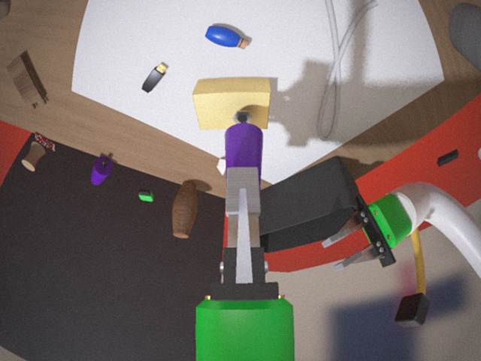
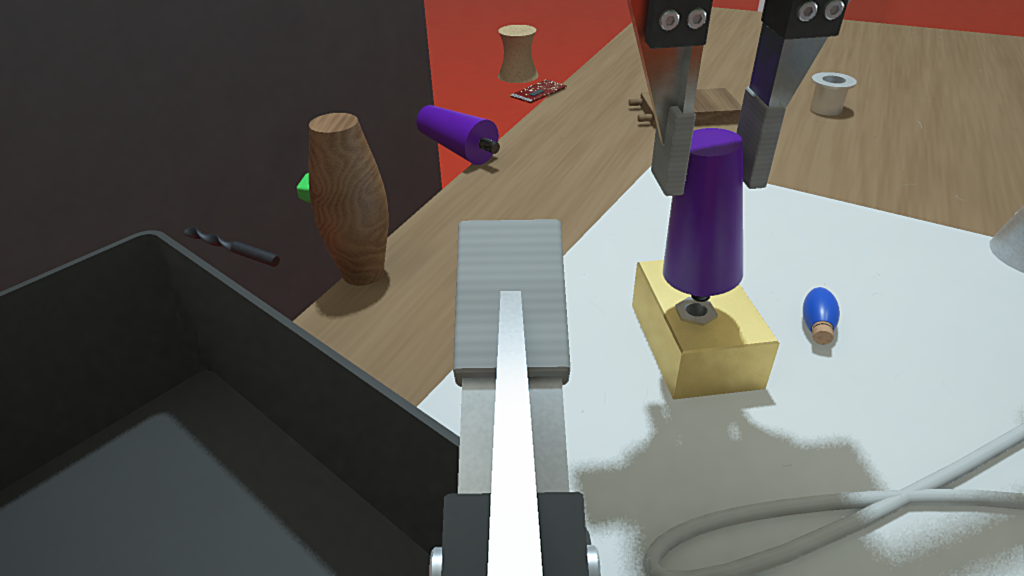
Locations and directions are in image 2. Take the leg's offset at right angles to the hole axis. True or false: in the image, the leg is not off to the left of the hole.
True

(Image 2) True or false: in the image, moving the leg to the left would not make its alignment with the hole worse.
True

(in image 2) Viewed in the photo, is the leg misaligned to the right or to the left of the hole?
Right

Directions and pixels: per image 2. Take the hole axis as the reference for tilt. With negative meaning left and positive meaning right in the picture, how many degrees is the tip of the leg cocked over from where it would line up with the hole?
6°

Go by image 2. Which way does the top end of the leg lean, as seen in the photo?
Left

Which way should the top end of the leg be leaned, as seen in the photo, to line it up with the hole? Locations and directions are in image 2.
Right

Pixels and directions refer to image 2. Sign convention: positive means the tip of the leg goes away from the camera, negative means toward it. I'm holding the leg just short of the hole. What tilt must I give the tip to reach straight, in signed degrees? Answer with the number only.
-3

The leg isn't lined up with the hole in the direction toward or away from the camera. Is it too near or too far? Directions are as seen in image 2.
Too near

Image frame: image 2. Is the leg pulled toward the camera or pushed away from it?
pulled
